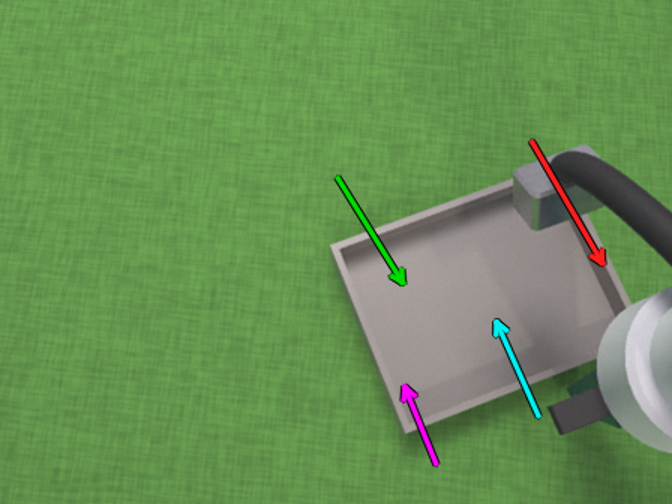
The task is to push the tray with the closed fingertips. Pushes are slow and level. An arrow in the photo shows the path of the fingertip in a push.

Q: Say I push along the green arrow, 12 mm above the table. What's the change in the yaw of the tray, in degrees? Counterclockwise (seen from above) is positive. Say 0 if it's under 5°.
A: 15
